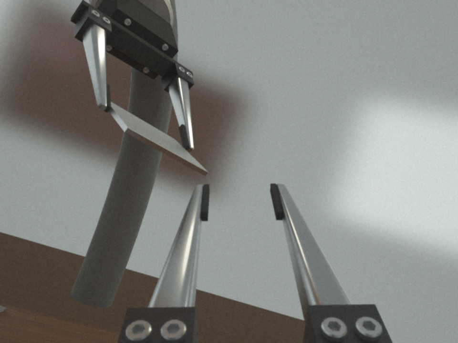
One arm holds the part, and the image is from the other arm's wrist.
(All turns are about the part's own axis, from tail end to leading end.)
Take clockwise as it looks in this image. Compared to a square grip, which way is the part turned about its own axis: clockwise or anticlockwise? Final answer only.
clockwise

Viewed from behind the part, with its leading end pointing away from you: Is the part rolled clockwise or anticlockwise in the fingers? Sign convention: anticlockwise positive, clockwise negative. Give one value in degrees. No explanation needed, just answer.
3

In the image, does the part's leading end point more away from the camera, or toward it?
toward
